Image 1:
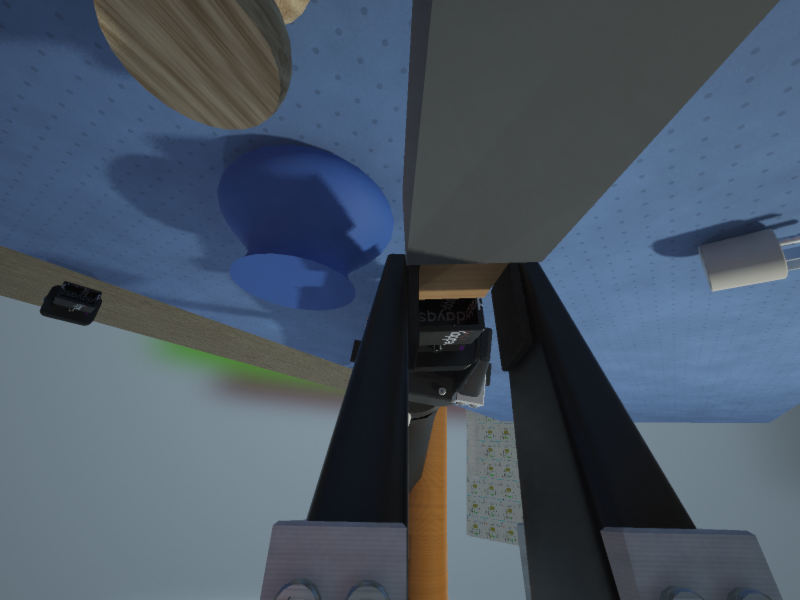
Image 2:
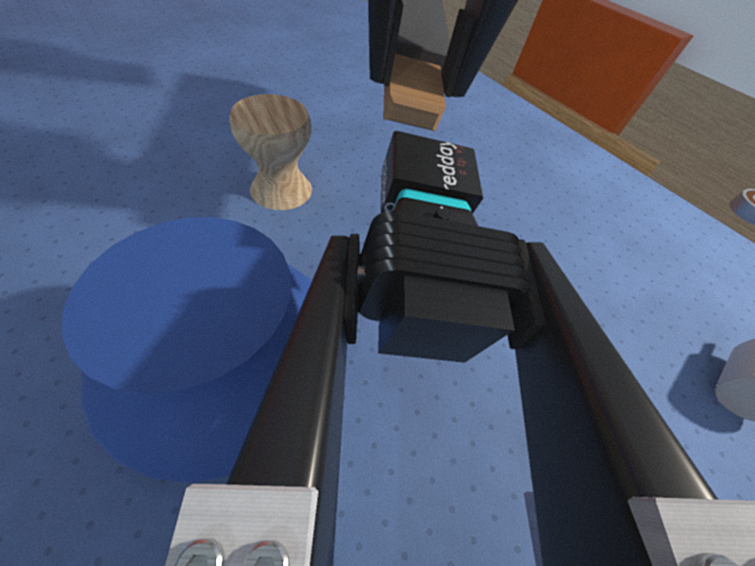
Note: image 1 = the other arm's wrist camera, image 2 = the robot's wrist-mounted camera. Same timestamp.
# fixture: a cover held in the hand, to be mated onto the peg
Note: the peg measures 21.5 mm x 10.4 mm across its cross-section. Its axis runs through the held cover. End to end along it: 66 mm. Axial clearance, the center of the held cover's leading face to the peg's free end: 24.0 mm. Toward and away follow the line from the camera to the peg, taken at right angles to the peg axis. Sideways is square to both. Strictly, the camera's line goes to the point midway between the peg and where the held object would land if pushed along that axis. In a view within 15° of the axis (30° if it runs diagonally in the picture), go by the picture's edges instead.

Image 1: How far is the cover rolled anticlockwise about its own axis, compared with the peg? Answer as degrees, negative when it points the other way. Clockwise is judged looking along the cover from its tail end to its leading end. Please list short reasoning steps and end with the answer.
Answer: Across its leading end, its midline runs from (409, 311) to (483, 308)
Matched to the peg, that would run from (409, 311) to (483, 308)
So it's rolled about 0°
Answer: 0
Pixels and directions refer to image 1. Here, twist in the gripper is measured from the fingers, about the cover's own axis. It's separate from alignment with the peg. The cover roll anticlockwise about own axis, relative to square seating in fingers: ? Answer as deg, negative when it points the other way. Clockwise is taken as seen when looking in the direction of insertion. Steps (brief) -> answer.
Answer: Across its leading end, its midline runs from (409, 311) to (483, 308)
Square in the fingers, that would run from (410, 303) to (483, 316)
So it's rolled about 12° clockwise
Answer: -12
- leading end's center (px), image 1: (446, 310)
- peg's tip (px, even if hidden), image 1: (446, 285)
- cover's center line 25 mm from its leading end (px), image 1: (437, 327)
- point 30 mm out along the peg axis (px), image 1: (435, 314)
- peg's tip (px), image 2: (414, 116)
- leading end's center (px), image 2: (426, 160)
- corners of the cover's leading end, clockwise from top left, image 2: (393, 129), (475, 148), (454, 186), (381, 170)
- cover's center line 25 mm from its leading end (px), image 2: (430, 214)
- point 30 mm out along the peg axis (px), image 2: (416, 170)
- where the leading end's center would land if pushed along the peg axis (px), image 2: (423, 117)
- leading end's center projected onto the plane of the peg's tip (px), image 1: (458, 285)
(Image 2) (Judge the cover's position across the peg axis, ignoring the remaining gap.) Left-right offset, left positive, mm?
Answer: -3.4 mm
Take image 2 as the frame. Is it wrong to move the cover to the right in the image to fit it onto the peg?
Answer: Yes
